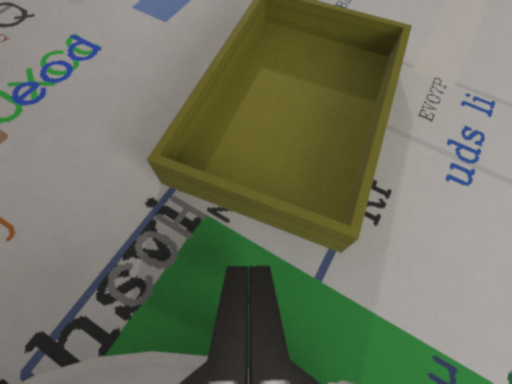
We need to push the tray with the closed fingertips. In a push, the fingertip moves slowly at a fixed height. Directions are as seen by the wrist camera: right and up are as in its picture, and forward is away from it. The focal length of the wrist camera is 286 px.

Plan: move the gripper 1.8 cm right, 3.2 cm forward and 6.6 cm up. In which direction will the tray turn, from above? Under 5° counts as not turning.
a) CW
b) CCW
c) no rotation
c

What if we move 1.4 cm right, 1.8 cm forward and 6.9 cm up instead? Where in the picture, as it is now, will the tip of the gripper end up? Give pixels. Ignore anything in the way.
[281, 115]

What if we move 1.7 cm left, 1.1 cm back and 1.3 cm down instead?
[198, 330]

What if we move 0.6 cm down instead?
[248, 299]

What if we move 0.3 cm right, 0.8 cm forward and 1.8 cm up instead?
[255, 233]
